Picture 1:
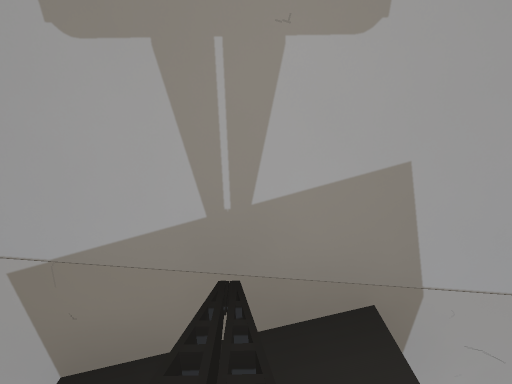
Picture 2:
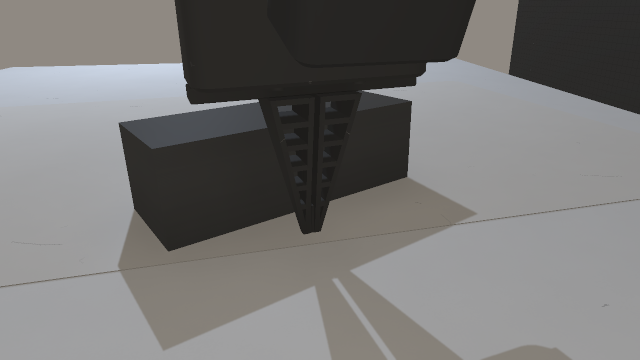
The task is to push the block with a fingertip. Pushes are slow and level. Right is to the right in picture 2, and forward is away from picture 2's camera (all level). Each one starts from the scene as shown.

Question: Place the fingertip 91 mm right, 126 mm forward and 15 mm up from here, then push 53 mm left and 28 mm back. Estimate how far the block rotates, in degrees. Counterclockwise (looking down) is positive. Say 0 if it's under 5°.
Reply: 0

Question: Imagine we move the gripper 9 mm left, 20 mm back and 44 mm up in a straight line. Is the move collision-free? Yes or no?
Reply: Yes

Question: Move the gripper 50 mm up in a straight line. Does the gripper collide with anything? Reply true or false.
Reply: false

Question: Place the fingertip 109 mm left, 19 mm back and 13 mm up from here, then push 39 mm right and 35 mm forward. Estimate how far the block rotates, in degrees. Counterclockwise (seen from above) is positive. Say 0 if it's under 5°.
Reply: 0
